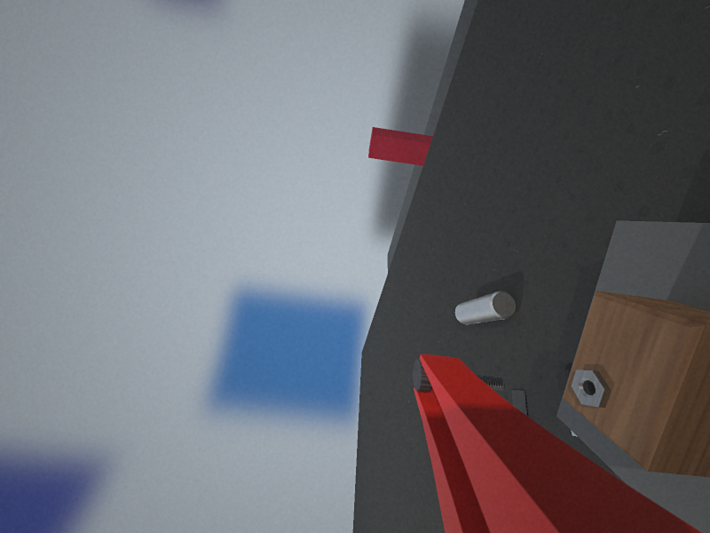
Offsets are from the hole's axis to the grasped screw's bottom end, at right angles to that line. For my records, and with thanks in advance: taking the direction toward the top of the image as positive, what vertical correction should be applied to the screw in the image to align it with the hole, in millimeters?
+2 mm

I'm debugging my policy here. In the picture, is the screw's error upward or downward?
Downward

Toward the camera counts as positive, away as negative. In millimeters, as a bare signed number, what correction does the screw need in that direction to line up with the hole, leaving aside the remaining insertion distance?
-3

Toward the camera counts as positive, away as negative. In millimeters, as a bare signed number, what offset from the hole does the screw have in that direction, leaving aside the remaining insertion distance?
3
